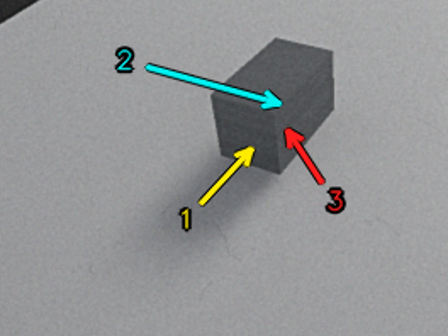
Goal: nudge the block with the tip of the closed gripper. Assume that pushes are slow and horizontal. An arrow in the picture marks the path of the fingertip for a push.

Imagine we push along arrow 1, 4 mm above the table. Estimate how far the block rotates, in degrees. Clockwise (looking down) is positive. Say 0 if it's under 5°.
0
